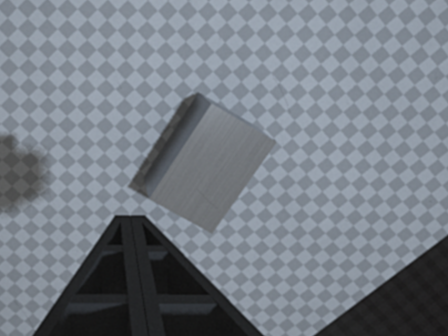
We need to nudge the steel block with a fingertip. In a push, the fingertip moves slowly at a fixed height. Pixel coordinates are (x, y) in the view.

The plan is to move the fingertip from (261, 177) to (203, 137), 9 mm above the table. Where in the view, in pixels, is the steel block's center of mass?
(205, 161)

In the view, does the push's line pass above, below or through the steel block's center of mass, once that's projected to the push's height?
Above it

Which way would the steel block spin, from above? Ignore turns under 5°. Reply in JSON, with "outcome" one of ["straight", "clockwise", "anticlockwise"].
{"outcome": "anticlockwise"}
